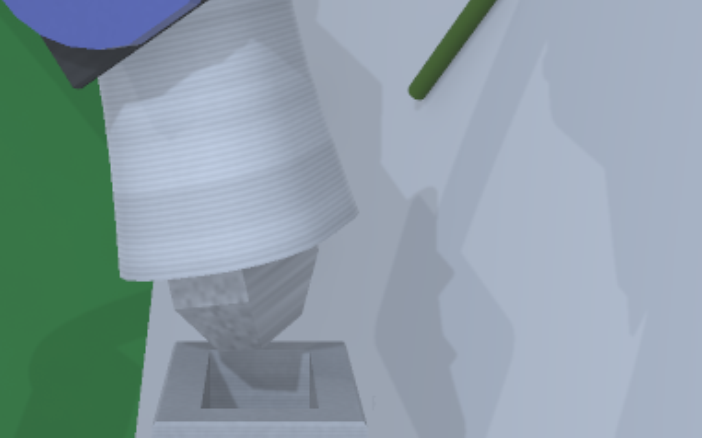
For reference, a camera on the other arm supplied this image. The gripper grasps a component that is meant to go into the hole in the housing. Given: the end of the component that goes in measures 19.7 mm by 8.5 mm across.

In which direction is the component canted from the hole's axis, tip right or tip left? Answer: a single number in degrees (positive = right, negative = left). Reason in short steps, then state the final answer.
Tip at (262, 333)
30 mm back along its center line: (202, 60)
If it were straight, that would be at (262, 53)
The difference has a component of 59.6 px left
At about 9.55 px/mm, that's 59.6 / 9.55 = 6.2 mm
Its rear end leans asin(6.2 / 30) = 12° that way, so its tip points right
So: 12

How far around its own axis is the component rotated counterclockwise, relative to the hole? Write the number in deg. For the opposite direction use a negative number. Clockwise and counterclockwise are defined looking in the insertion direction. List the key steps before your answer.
Across its tip, its midline runs from (241, 334) to (282, 331)
Matched to the hole, that would run from (240, 337) to (284, 328)
So it's rolled about 24° clockwise
So: -24

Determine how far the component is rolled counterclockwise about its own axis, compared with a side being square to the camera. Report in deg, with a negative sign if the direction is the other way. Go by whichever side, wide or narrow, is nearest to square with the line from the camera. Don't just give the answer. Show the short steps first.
Across its tip, its midline runs from (241, 334) to (282, 331)
Square to the camera, that would run from (240, 338) to (284, 328)
So it's rolled about 27° clockwise
So: -27

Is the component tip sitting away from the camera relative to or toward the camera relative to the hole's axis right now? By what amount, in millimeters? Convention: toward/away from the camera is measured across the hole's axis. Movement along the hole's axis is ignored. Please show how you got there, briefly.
Tip at (262, 333), hole at (259, 376)
Gap along the axis ≈ 3.4 mm
Pushed straight in, it lands at (262, 364)
Its miss has a component of 12.3 px away from the camera
Scale that way ≈ 2.52 px/mm
Offset = 12.3 / 2.52 = 4.9 mm
So: Away, 4.9 mm

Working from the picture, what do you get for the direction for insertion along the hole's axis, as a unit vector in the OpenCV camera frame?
[0.00, 0.99, 0.12]

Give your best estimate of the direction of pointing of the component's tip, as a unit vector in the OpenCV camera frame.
[0.21, 0.97, 0.14]
